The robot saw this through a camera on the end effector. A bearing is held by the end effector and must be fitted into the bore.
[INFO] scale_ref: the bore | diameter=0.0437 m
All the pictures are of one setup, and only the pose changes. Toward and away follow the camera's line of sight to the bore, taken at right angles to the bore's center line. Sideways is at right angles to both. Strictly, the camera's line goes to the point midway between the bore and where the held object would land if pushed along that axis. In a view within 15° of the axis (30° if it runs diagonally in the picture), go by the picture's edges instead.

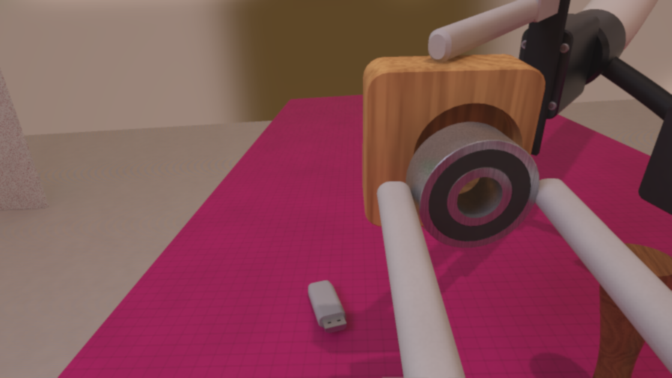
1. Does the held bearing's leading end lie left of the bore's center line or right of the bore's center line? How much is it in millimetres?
left, 6 mm
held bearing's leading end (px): [460, 175]
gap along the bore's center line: 10 mm

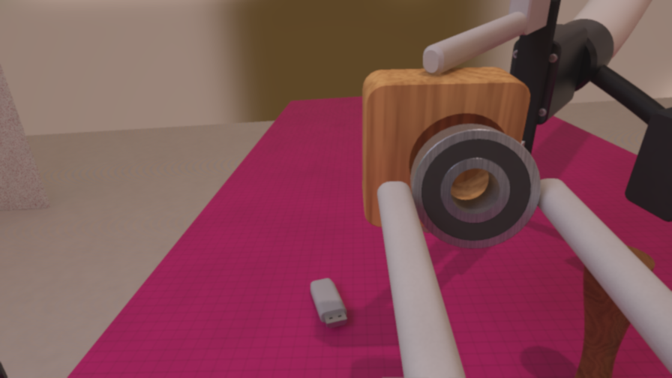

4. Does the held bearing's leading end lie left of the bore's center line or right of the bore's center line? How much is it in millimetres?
left, 1 mm
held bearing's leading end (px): [466, 179]
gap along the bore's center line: 21 mm
